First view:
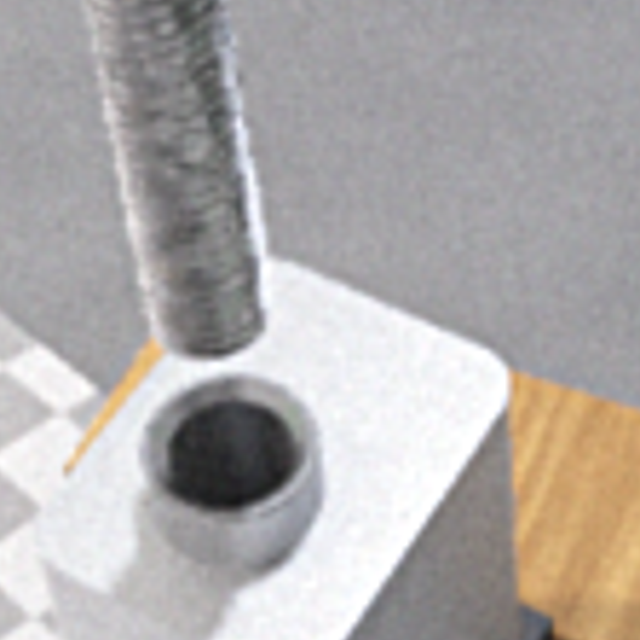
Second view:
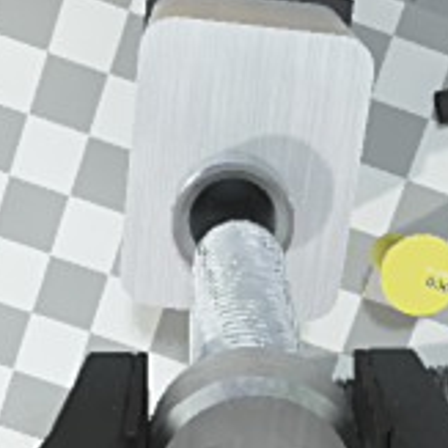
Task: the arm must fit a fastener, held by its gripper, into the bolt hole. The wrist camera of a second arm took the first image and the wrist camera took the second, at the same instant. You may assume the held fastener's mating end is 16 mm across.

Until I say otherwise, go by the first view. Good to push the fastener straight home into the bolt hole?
Yes. It's lined up and straight, so slide it straight in.
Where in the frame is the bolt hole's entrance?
x=229, y=444
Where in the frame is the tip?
x=210, y=314
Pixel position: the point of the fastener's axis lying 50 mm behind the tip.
x=159, y=22
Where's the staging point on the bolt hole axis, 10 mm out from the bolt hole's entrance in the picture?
x=220, y=396
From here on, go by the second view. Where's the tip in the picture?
x=238, y=263
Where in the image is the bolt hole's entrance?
x=233, y=223
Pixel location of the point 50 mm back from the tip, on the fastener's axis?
x=246, y=370
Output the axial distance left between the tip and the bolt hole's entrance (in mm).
26.4 mm
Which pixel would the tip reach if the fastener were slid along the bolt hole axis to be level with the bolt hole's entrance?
x=235, y=223
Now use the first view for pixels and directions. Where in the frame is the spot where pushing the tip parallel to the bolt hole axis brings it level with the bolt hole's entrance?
x=232, y=445
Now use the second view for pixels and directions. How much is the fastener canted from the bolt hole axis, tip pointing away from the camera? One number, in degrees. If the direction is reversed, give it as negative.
0
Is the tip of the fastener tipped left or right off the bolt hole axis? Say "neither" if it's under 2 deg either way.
neither
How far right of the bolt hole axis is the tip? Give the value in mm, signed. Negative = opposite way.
0.5
